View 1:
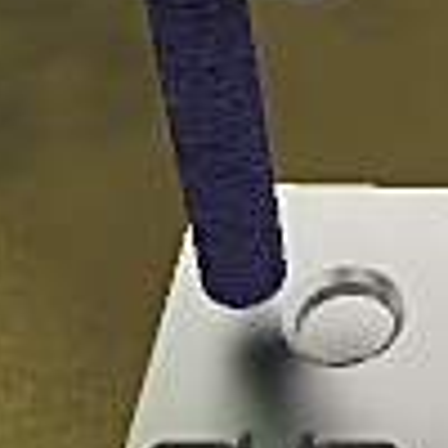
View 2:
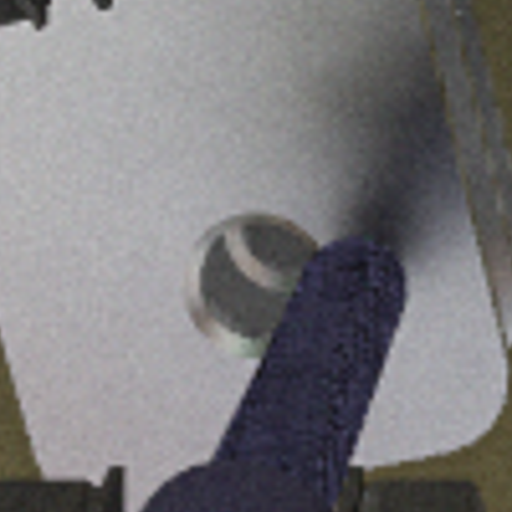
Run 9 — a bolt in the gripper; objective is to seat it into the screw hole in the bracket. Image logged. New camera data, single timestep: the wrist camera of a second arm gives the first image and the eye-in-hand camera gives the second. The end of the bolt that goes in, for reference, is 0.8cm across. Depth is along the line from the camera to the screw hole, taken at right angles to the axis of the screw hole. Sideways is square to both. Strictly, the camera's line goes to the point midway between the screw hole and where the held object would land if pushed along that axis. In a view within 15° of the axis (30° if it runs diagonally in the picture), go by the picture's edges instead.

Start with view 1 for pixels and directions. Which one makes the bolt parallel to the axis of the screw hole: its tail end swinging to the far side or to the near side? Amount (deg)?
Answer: 3 deg to the near side

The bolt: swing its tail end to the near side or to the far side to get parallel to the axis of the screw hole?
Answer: near side

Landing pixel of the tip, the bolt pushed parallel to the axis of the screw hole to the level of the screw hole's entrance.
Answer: (253, 313)

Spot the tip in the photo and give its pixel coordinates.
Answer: (244, 277)

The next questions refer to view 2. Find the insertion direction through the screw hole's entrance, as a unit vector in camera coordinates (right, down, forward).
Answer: [0.04, -0.17, 0.99]

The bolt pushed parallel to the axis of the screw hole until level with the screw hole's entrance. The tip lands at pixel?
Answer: (366, 261)

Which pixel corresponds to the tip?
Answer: (356, 284)

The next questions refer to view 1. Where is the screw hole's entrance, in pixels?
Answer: (343, 314)

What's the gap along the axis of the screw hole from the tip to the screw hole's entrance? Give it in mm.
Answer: 5 mm

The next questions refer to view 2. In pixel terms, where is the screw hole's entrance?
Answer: (257, 286)

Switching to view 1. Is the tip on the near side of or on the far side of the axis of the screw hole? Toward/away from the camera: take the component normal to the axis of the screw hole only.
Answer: far side

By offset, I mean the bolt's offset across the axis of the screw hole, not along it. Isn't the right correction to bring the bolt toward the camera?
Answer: Yes

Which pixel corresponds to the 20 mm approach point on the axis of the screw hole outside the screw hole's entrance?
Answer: (316, 173)

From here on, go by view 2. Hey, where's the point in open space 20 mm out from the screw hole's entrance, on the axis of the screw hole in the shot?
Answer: (200, 384)

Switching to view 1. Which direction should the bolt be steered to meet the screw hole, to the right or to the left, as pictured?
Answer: It should be steered to the right.

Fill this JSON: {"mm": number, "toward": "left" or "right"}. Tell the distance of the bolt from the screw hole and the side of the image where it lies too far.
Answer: {"mm": 8, "toward": "left"}
